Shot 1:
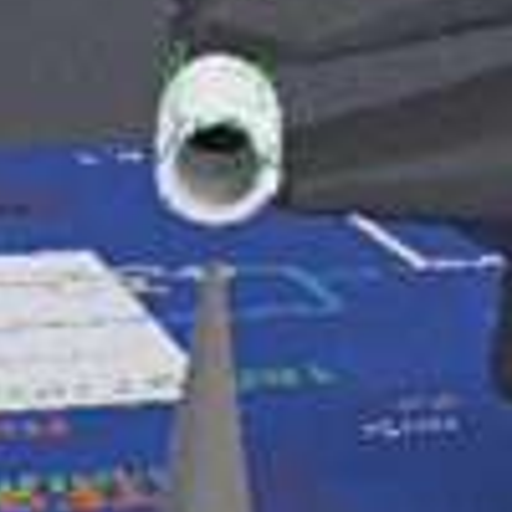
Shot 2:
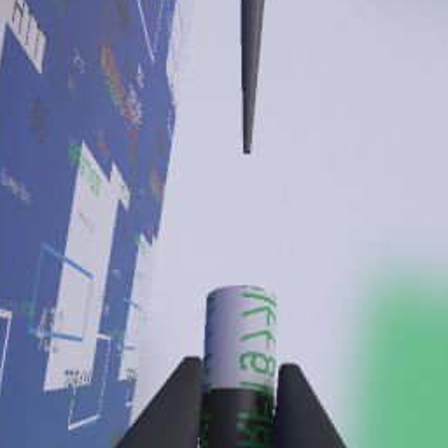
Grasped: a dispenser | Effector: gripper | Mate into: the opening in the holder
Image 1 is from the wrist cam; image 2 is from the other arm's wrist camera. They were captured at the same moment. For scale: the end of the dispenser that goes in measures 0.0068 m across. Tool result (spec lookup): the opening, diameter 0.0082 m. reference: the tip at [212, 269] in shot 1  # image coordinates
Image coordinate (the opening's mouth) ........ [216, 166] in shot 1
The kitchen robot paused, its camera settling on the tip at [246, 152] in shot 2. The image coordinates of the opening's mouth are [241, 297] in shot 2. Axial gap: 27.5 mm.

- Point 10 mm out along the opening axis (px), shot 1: [215, 201]
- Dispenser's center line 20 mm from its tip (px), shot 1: [209, 362]
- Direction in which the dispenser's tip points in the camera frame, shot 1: [0.13, -0.47, 0.87]
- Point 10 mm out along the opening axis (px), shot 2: [243, 242]
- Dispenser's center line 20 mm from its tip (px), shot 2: [250, 58]
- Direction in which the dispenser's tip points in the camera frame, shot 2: [-0.07, 0.94, -0.33]
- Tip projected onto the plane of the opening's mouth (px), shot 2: [241, 297]
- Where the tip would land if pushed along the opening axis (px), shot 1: [216, 166]
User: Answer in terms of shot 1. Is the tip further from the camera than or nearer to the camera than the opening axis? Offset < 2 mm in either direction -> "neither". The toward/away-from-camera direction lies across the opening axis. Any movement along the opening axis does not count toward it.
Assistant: neither
